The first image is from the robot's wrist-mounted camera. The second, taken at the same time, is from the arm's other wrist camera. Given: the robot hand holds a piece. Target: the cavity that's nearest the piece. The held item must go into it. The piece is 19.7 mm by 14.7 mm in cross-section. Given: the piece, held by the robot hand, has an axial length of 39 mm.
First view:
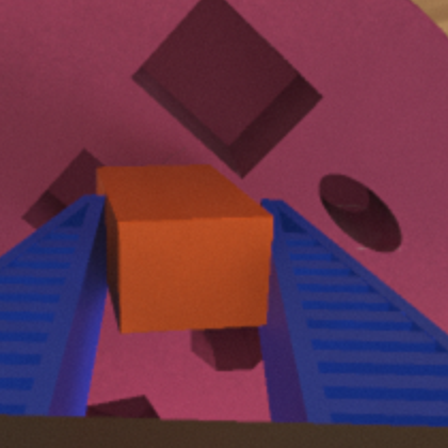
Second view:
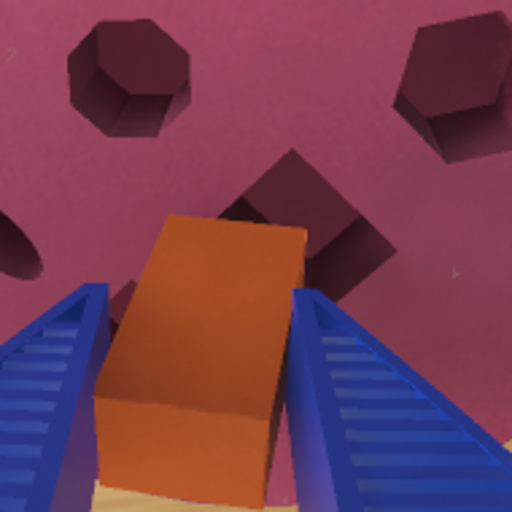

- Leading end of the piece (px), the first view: (154, 207)
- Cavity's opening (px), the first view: (100, 223)
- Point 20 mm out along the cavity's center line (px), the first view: (95, 269)
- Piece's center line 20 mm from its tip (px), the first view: (172, 236)
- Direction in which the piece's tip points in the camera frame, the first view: [-0.16, -0.27, 0.95]
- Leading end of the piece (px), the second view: (236, 264)
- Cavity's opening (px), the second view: (303, 238)
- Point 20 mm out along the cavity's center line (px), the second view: (306, 305)
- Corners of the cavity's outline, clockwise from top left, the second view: (207, 226), (292, 147), (398, 251), (313, 322)
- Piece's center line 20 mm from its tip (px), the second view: (210, 349)
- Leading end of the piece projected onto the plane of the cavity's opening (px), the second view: (236, 257)
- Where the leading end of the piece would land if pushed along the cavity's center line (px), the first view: (153, 203)
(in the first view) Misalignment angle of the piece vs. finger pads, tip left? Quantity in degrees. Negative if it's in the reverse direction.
10.2
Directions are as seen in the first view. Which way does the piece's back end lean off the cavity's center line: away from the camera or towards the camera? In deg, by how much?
7.2° towards
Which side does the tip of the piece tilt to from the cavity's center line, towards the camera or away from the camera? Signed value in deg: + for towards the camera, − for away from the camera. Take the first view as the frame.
-7.2
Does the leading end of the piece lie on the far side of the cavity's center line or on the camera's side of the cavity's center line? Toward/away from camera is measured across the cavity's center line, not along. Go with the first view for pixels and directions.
Camera's side
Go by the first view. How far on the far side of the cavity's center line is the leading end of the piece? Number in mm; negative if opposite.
-3.9
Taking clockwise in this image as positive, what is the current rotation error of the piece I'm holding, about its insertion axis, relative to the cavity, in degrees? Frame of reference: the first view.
-42.0°
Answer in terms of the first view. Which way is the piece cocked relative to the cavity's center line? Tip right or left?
Left
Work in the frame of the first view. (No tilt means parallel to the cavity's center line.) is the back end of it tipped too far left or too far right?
right
